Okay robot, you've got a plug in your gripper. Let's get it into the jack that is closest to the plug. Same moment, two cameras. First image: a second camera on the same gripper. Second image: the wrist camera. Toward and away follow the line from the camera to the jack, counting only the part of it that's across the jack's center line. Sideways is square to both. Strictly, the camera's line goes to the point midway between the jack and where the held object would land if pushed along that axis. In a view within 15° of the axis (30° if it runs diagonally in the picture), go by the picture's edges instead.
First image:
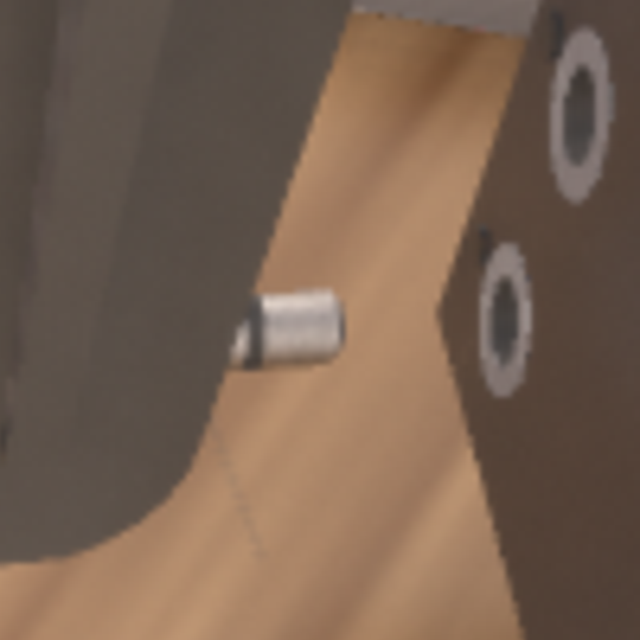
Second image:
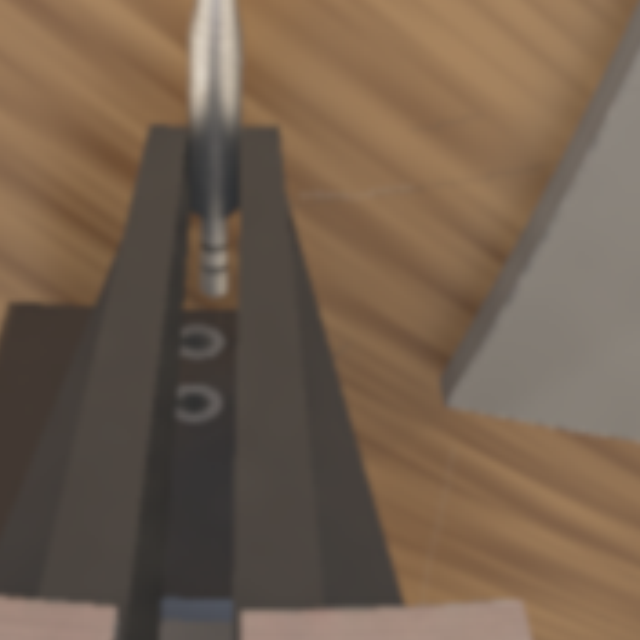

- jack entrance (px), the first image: (504, 321)
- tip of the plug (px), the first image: (338, 327)
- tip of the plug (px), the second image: (213, 291)
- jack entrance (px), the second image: (197, 341)
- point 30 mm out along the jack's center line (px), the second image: (195, 153)
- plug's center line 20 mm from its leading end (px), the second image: (214, 165)
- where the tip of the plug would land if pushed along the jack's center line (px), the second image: (214, 334)
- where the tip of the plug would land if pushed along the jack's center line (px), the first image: (485, 313)
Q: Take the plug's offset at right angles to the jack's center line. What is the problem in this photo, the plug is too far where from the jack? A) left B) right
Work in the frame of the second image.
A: B
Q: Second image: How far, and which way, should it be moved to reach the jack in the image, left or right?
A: 2.3 mm left
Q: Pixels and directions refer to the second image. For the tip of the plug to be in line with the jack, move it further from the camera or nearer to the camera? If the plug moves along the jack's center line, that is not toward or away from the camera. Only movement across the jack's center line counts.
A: nearer
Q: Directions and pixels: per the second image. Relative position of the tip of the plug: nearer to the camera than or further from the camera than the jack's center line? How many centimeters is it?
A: 0.17 cm further
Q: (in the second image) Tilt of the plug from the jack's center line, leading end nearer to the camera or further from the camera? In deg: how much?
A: 1 degree further
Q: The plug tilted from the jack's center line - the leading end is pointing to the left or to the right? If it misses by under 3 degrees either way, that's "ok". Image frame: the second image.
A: ok
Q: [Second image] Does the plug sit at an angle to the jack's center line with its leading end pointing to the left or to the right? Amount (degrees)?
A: 0 degrees
